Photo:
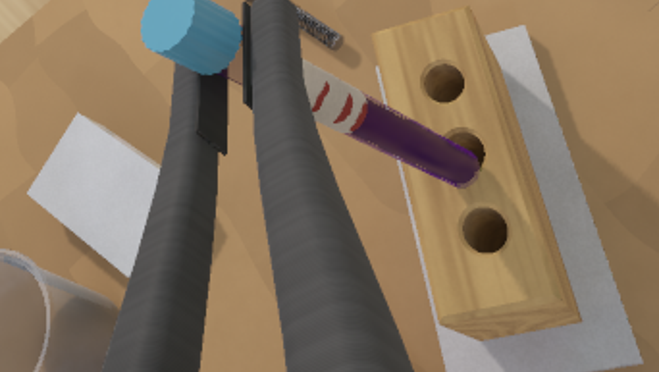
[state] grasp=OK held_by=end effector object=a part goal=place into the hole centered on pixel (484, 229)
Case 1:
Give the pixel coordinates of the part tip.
[463, 169]
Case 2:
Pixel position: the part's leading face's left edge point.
[447, 172]
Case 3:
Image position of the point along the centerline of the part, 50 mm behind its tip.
[344, 108]
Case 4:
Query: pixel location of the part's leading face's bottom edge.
[465, 186]
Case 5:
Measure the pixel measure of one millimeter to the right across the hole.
4.7
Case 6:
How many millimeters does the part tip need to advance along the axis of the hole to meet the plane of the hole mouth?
Unclear when looking along the axis: about 0 to 8 mm. A side view would help.
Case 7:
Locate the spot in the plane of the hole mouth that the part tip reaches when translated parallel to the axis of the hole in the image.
[465, 172]
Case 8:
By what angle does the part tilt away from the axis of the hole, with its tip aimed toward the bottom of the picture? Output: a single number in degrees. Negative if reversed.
1.5
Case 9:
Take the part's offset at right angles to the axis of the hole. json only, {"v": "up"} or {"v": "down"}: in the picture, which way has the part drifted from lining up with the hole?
{"v": "up"}
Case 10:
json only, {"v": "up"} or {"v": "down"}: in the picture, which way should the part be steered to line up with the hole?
{"v": "down"}
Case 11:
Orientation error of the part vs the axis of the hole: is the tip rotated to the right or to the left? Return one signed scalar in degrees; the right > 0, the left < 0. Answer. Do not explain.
13.9
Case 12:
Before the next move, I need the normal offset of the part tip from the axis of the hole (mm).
12.5 mm
